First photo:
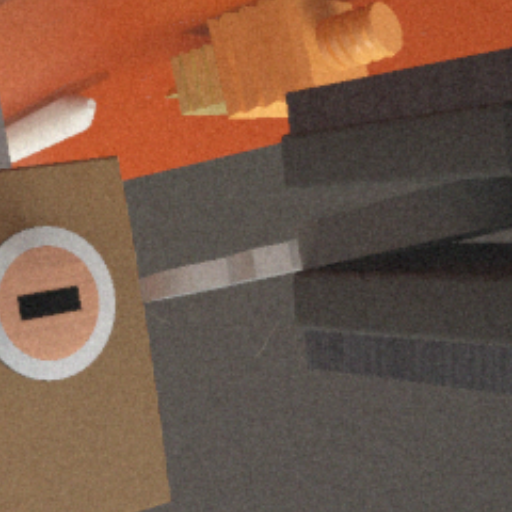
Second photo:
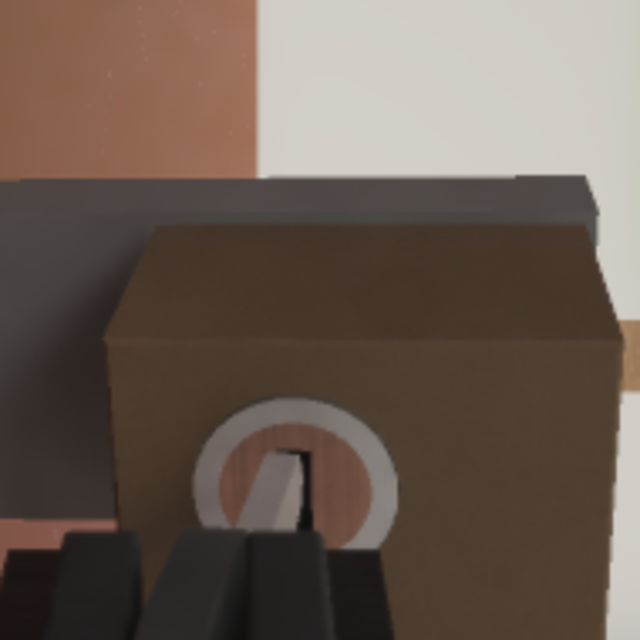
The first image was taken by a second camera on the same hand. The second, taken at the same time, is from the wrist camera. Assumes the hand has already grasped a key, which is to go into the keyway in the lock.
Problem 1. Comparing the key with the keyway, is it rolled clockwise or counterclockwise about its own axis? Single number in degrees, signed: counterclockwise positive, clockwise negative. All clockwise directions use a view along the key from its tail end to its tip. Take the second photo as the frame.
-2
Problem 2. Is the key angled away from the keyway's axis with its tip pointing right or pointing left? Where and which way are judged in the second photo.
right
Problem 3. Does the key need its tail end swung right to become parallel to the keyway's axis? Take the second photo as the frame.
yes
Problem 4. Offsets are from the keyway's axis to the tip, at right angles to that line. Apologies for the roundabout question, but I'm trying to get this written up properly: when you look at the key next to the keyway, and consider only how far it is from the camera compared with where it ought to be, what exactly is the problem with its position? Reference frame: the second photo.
It's too close to the camera
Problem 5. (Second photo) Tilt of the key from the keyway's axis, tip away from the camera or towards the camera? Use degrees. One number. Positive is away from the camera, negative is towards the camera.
5
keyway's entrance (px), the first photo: [49, 303]
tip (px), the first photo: [148, 289]
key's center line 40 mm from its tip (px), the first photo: [428, 222]
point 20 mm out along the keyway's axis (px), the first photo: [136, 293]
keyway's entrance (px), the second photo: [295, 492]
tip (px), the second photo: [286, 487]
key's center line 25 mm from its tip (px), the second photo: [239, 617]
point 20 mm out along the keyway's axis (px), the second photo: [279, 605]
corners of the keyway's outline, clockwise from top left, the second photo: [276, 450], [311, 450], [312, 534], [279, 533]
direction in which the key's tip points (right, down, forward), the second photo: [0.16, -0.29, 0.94]
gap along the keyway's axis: 12.2 mm
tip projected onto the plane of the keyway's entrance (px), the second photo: [295, 426]
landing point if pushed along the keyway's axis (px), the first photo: [96, 295]
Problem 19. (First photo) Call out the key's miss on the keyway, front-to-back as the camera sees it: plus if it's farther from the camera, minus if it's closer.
+6.7 mm
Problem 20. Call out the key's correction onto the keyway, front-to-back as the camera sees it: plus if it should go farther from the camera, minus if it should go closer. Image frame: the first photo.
-6.7 mm
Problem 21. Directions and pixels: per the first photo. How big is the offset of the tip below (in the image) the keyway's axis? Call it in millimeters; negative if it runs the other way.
-0.3
